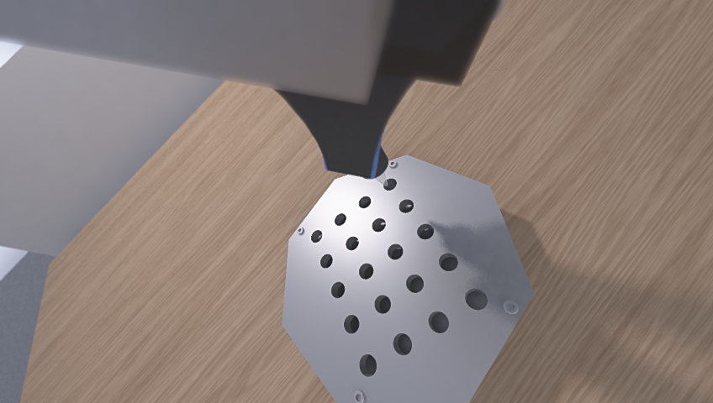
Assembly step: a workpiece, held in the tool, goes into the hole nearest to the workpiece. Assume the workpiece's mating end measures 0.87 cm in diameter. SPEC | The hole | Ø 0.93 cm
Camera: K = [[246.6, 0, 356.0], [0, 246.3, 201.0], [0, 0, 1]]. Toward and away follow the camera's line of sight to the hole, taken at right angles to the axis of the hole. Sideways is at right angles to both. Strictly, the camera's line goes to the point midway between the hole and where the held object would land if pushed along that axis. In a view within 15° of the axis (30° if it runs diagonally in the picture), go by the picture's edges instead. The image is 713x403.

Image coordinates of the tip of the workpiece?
(386, 184)
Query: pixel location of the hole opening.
(406, 206)
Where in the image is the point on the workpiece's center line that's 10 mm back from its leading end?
(379, 175)
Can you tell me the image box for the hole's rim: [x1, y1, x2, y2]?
[398, 199, 413, 213]
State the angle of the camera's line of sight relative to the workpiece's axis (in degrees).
36 deg
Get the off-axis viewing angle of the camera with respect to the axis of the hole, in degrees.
30 deg
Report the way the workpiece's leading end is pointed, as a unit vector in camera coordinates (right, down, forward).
[0.43, 0.44, 0.79]
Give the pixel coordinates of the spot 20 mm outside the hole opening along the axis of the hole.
(396, 190)
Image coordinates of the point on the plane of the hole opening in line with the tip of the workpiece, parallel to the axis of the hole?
(399, 205)
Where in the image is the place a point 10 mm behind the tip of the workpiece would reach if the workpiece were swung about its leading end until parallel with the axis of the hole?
(379, 175)
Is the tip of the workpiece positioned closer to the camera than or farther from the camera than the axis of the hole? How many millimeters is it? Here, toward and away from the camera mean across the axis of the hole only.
Farther, 3.0 mm
